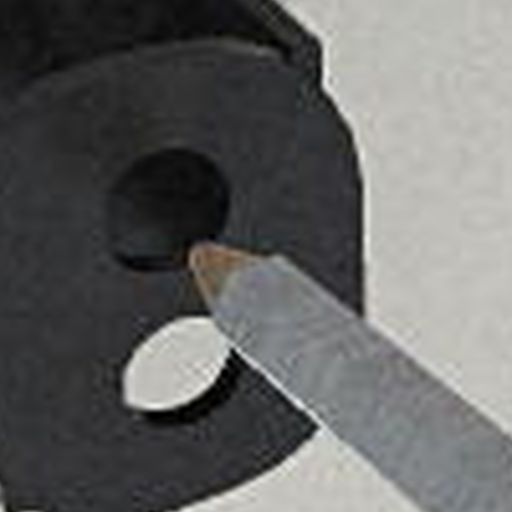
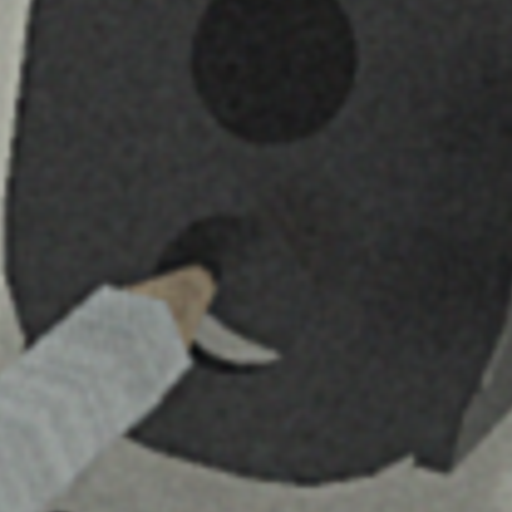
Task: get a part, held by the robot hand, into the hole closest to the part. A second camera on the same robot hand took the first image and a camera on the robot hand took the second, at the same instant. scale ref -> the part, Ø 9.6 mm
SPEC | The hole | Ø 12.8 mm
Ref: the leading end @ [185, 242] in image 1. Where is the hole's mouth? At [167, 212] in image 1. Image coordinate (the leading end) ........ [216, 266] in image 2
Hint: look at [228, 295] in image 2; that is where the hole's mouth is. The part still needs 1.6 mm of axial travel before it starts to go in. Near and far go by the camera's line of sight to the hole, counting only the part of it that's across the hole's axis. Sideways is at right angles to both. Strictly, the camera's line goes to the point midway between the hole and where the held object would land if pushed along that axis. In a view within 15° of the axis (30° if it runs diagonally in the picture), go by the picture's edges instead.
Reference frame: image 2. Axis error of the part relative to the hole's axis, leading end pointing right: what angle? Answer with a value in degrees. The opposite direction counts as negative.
1
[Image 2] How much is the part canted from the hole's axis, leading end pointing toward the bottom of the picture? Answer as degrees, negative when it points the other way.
-8
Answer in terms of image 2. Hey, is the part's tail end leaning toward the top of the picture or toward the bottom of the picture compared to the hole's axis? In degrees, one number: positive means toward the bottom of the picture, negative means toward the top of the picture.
8
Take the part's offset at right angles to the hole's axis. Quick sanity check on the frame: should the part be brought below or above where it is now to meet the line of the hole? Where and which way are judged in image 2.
Below
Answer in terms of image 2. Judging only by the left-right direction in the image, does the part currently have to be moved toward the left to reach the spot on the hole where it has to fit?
No
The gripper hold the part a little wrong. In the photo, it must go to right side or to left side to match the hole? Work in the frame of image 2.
Right side
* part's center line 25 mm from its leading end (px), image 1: [314, 350]
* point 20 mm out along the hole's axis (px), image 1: [267, 324]
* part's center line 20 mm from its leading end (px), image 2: [100, 372]
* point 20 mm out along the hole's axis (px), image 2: [122, 367]
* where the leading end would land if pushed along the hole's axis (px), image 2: [224, 261]
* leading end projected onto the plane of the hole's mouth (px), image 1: [178, 234]
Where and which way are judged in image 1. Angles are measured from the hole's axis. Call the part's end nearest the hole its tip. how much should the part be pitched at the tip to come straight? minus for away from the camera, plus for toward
+7°
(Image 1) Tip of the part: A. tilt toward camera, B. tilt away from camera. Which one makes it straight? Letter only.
A
